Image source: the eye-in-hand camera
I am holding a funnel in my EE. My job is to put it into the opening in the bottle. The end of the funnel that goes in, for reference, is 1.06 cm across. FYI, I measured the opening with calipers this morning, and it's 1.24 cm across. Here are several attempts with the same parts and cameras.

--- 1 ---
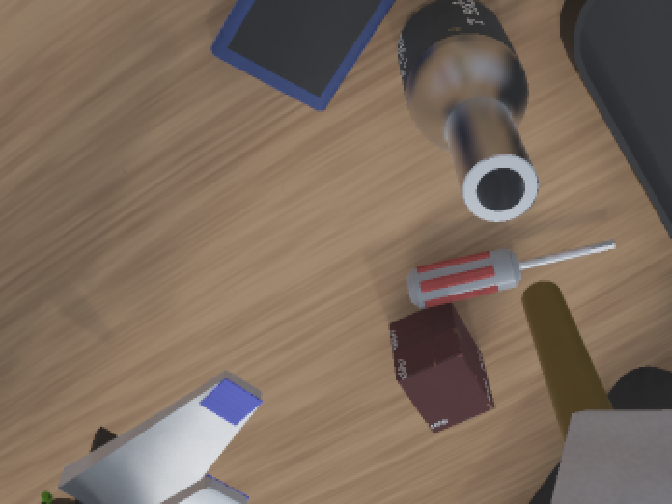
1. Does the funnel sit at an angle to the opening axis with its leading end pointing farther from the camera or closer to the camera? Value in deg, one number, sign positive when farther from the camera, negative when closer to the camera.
0
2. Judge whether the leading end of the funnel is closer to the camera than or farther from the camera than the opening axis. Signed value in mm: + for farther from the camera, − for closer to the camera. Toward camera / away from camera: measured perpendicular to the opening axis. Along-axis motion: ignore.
0.1
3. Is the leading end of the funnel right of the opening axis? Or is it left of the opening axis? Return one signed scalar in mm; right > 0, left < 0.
0.4
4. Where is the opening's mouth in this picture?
(500, 189)
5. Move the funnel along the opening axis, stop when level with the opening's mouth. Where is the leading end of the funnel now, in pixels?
(502, 189)

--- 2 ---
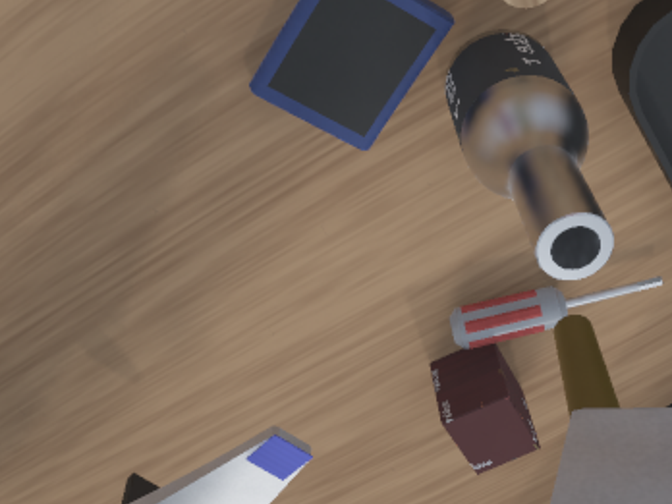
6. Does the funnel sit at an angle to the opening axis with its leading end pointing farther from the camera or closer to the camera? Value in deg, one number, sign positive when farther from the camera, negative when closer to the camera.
7
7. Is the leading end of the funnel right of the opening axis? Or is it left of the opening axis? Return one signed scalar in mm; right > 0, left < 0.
-7.9
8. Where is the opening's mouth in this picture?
(575, 248)
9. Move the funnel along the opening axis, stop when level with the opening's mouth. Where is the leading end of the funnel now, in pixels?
(544, 260)

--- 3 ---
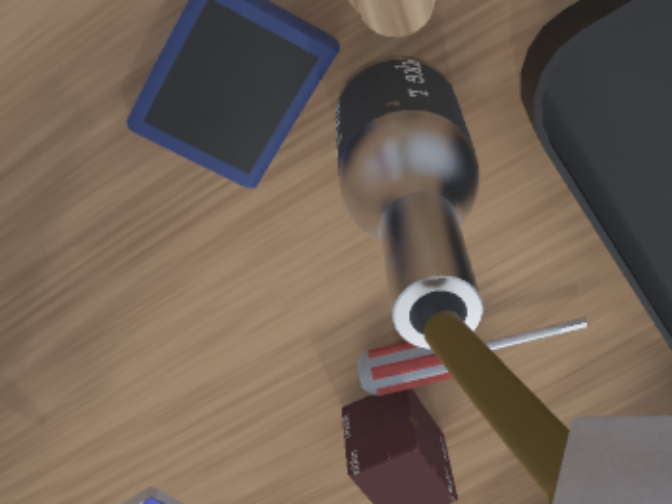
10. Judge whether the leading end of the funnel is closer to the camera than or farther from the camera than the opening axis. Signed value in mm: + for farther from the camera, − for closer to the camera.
-2.2
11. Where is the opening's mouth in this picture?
(438, 314)
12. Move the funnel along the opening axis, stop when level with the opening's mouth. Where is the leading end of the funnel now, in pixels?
(437, 306)

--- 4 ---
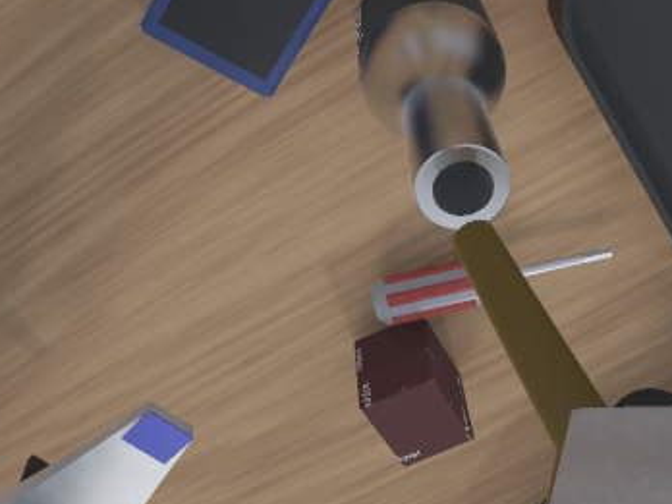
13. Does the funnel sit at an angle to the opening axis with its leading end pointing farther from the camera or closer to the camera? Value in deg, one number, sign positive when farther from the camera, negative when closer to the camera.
-13
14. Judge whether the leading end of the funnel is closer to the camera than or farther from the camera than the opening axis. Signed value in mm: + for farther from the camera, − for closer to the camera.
4.9
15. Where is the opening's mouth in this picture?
(463, 189)
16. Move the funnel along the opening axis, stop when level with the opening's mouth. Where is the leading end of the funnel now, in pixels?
(466, 210)

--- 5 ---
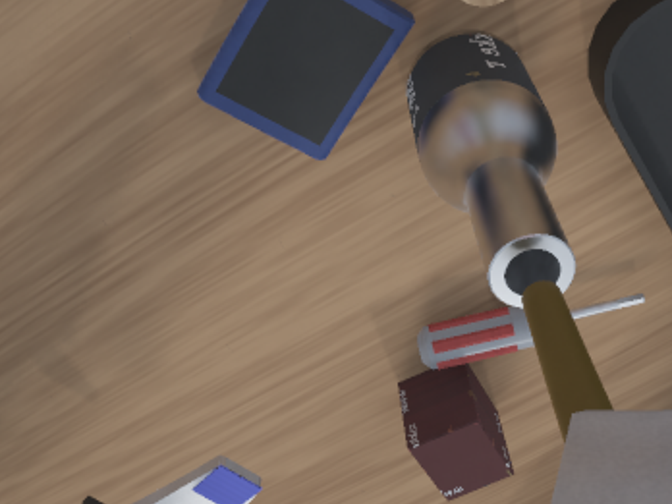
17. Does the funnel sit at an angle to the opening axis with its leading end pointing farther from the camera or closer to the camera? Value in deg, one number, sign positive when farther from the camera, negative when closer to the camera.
0
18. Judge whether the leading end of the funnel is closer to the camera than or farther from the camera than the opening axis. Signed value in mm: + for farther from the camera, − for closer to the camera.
0.0
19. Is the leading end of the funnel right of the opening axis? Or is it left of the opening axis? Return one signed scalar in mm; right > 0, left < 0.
0.0
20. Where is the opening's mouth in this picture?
(532, 273)
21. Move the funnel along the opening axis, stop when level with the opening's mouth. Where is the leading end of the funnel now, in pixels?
(532, 273)

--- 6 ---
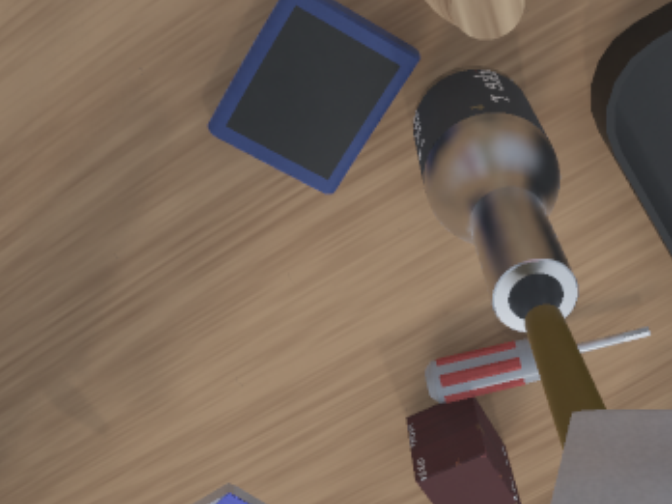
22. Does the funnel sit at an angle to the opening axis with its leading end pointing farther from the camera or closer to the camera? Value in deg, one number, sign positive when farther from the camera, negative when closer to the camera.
0
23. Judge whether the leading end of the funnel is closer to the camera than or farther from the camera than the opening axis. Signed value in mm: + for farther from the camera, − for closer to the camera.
0.3
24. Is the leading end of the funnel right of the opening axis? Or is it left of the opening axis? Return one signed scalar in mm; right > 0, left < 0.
-0.2
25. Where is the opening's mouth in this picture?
(536, 297)
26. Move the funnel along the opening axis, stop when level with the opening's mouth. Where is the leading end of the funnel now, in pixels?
(535, 298)

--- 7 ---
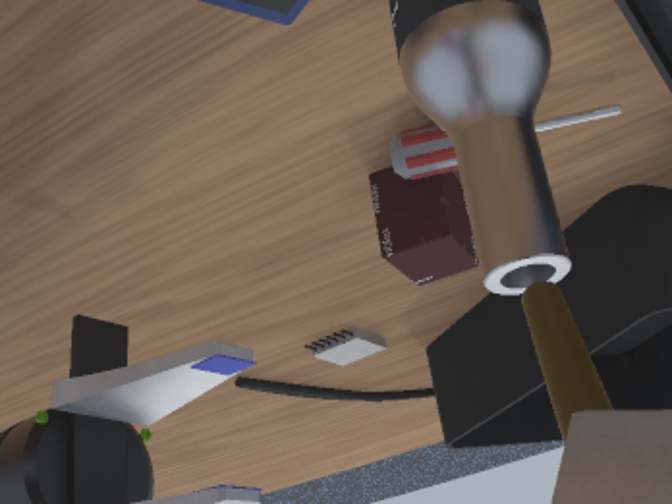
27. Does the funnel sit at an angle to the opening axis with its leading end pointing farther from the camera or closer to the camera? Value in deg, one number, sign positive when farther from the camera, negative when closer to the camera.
30
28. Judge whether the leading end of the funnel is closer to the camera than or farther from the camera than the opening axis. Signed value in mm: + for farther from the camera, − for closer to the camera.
-5.3
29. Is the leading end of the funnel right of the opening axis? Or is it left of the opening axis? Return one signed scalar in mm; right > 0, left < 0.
1.7
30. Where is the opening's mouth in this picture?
(528, 276)
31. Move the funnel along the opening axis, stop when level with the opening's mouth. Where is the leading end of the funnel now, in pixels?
(533, 265)

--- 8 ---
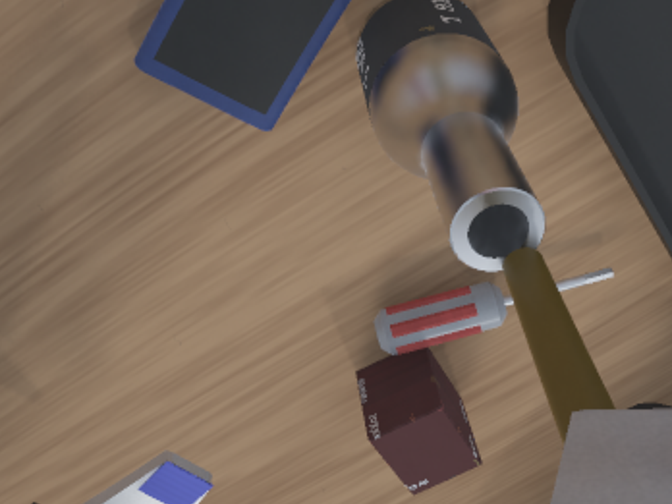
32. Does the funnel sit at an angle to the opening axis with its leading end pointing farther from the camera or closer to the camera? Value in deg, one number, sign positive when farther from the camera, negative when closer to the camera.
-5
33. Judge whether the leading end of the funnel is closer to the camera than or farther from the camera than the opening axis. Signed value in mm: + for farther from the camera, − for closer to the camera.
8.8
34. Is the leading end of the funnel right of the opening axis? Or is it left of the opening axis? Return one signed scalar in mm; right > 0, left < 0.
1.7
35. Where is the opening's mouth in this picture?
(498, 231)
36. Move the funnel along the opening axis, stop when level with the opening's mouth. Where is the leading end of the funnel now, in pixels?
(521, 261)
